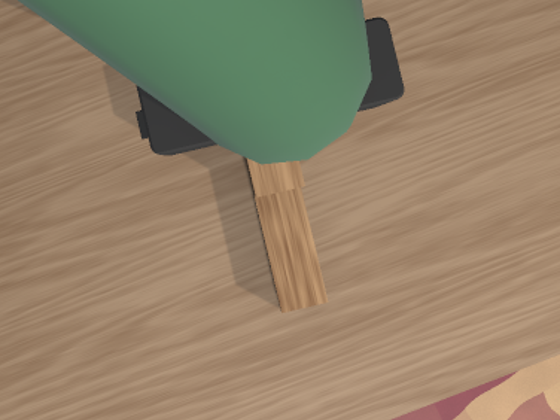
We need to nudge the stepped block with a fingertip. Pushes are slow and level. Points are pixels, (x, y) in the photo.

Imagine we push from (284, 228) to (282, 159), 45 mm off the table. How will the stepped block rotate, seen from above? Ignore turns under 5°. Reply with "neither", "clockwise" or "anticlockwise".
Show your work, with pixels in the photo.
In the photo, it goes mostly up.
The center of mass is at (280, 202).
The push's line passes through the center of mass.
Pushing up, through the center of mass, slides it with almost no turn.
Answer: neither
